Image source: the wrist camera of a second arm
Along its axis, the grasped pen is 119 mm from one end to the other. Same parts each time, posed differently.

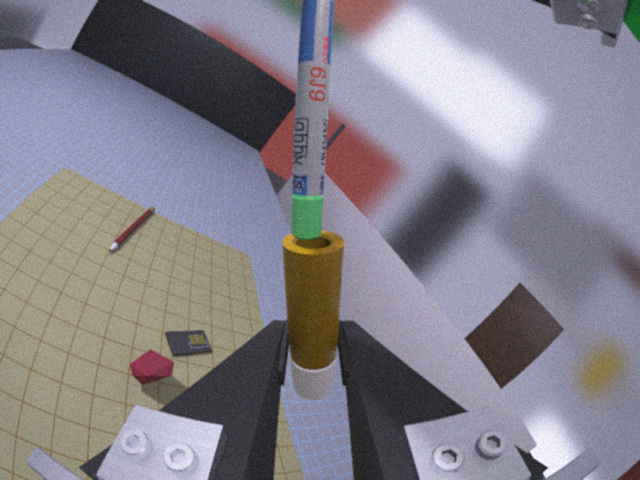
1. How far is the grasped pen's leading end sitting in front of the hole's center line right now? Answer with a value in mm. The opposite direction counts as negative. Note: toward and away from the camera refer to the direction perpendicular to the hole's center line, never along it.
-0.1
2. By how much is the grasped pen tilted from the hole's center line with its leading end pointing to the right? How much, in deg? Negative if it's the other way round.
-2.3
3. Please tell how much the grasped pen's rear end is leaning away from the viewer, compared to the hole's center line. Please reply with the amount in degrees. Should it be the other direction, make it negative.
2.1
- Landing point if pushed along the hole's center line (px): (306, 240)
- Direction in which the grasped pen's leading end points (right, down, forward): [-0.05, 0.93, 0.36]
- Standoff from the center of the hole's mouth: 1.2 mm

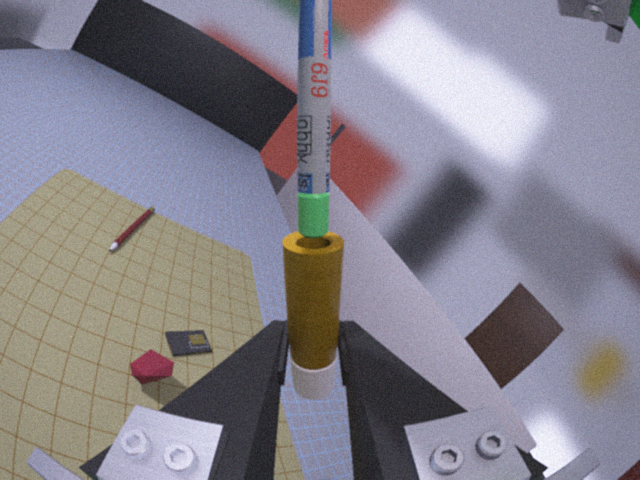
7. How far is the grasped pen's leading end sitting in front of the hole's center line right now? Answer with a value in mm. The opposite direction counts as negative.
0.0
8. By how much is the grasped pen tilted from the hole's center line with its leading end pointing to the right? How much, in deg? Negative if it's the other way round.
0.0
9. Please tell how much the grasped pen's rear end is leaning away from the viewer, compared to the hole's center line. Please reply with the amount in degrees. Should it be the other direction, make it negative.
0.0
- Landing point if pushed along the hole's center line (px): (313, 240)
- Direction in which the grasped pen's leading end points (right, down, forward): [-0.01, 0.92, 0.39]
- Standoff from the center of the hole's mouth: 1.9 mm

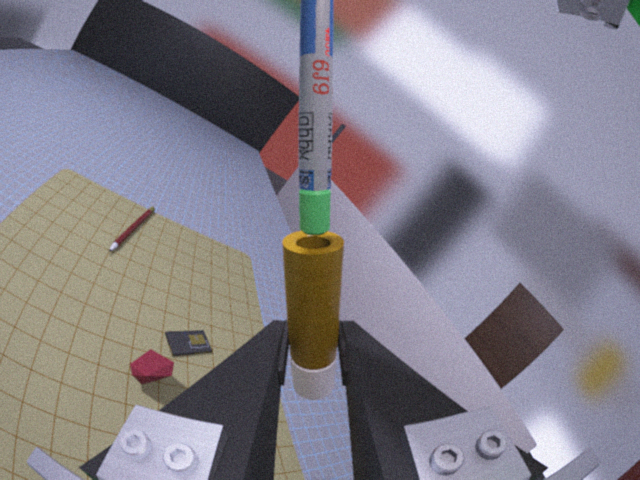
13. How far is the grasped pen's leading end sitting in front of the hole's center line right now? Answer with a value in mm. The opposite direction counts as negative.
-0.1
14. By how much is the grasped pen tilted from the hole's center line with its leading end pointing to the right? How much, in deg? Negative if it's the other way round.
0.0
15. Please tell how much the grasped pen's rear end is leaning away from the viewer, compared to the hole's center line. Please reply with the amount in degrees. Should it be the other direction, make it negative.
-0.1
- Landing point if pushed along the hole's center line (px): (314, 240)
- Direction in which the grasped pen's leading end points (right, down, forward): [-0.01, 0.92, 0.39]
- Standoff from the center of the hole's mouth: 2.7 mm

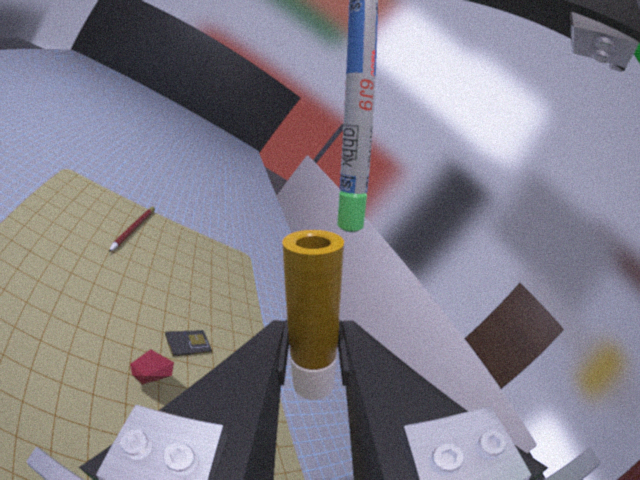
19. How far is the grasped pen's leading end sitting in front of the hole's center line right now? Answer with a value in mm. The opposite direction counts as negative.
-9.7
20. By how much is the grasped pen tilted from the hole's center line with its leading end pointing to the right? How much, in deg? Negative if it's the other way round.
-1.8
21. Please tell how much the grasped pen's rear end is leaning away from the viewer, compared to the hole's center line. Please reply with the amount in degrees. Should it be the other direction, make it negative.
-1.8
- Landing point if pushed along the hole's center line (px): (350, 229)
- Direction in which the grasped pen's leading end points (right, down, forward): [-0.04, 0.91, 0.42]
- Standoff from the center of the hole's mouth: 0.3 mm

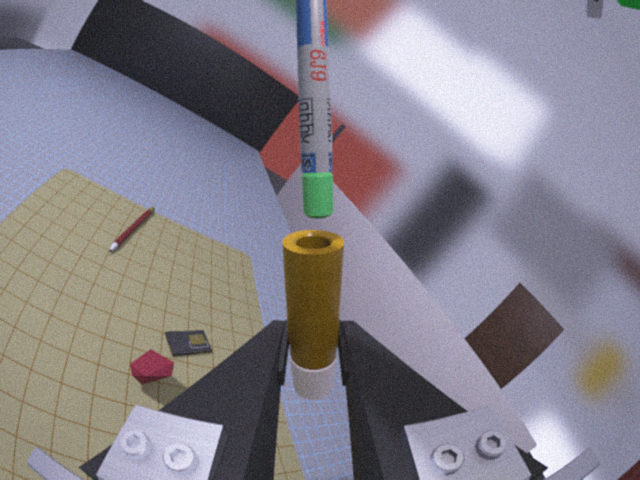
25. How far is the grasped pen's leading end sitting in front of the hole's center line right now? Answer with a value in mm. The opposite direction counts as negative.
-2.0
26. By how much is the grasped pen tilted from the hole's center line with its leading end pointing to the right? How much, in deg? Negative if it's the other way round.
2.5
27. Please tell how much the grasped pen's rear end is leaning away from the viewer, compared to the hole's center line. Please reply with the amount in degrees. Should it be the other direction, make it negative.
2.5
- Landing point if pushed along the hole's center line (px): (318, 237)
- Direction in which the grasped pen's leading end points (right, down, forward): [0.03, 0.94, 0.35]
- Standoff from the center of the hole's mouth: 6.4 mm

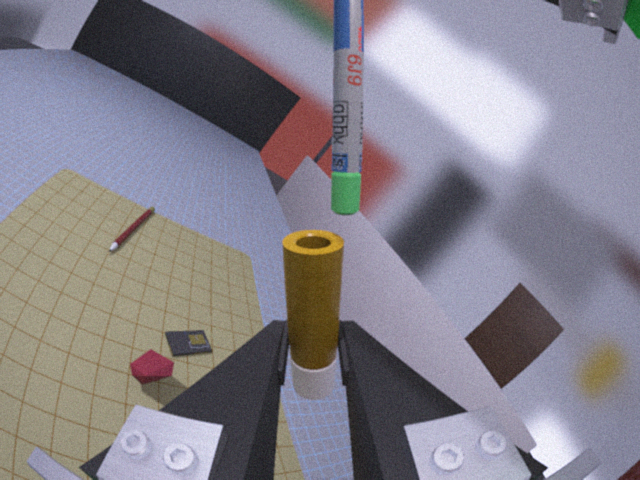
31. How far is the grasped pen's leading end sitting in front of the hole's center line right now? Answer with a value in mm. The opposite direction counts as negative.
-6.3
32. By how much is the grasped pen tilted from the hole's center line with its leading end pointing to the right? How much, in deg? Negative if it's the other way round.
0.0
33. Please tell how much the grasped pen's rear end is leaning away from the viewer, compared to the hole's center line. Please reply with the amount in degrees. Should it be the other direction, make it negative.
0.2
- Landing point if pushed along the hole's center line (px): (343, 233)
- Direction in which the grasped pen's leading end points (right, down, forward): [-0.01, 0.92, 0.39]
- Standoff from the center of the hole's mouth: 6.3 mm

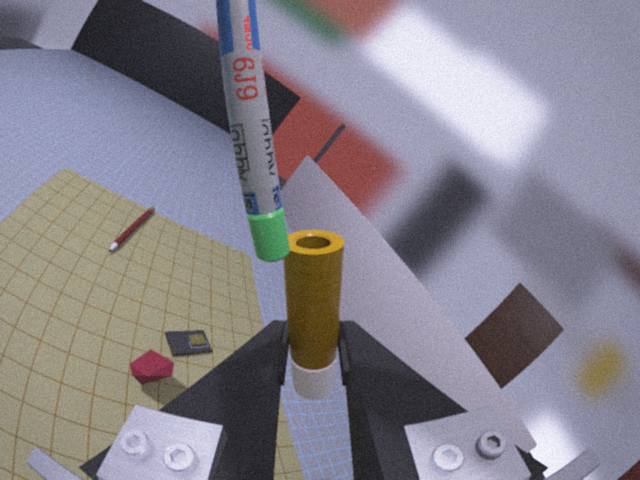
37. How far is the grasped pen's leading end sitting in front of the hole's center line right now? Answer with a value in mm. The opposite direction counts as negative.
9.4
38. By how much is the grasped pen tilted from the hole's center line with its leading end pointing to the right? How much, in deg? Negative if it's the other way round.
6.9
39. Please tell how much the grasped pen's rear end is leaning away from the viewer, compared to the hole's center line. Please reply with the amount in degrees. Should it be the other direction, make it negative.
-3.4
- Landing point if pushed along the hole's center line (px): (274, 257)
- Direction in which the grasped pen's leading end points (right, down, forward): [0.10, 0.89, 0.45]
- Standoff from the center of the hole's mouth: 0.6 mm
